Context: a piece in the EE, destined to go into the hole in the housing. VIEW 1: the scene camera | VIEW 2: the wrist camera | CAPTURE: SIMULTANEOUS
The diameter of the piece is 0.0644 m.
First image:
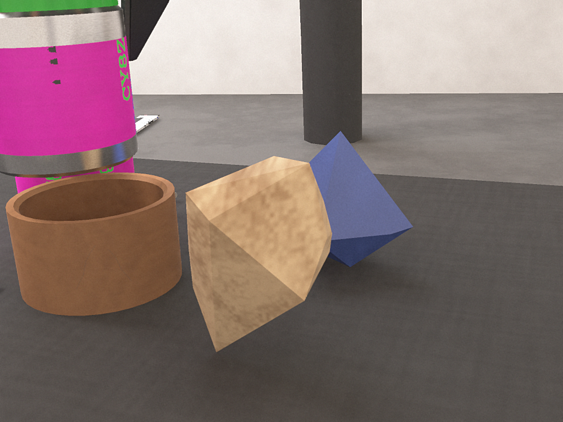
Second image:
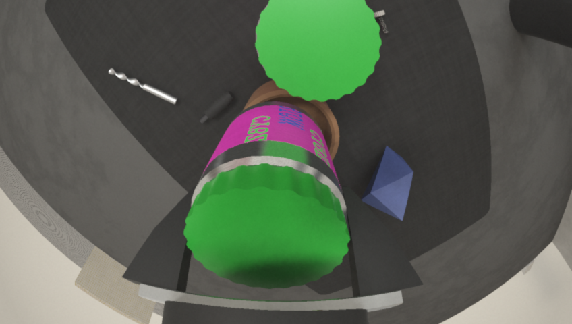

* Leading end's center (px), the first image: (66, 158)
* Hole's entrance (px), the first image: (92, 195)
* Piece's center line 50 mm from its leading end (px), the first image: (50, 46)
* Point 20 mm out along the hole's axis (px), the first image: (86, 153)
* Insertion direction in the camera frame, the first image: [0.04, 0.94, 0.33]
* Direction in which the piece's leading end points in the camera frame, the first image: [0.04, 0.94, 0.33]
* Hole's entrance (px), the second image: (287, 141)
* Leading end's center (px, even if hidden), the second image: (274, 149)
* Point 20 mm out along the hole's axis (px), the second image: (287, 155)
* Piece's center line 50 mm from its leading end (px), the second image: (269, 201)
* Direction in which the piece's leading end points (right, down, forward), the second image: [0.00, -0.52, 0.85]
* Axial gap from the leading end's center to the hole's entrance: 18.3 mm
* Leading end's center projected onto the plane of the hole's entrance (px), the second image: (275, 136)
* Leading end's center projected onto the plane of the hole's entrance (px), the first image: (72, 196)
